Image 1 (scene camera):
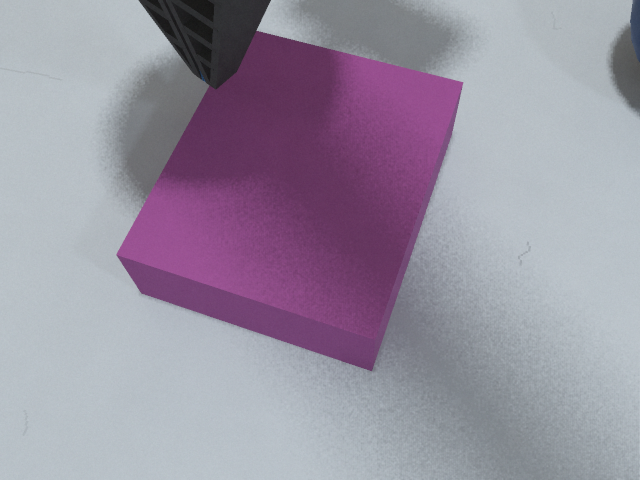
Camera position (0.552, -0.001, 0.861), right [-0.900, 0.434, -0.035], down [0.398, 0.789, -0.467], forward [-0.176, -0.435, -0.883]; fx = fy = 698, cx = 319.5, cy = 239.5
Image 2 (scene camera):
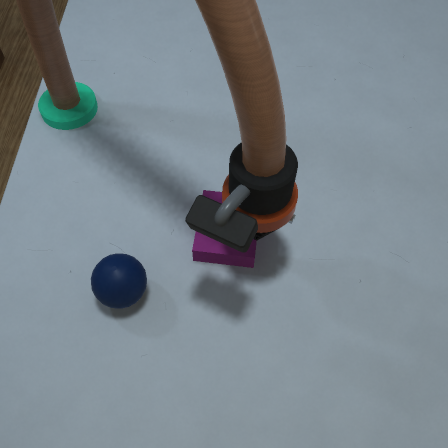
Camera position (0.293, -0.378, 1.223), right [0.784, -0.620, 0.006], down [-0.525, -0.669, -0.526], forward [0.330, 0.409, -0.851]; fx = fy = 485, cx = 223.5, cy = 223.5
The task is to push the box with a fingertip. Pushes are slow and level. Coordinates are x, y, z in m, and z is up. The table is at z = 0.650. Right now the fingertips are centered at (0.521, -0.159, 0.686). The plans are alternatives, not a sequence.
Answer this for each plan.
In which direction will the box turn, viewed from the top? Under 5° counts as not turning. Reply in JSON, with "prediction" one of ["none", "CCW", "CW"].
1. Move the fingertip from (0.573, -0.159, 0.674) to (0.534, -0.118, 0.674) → {"prediction": "CCW"}
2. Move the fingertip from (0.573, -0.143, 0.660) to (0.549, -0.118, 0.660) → {"prediction": "CCW"}
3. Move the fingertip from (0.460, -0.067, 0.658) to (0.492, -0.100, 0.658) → {"prediction": "none"}
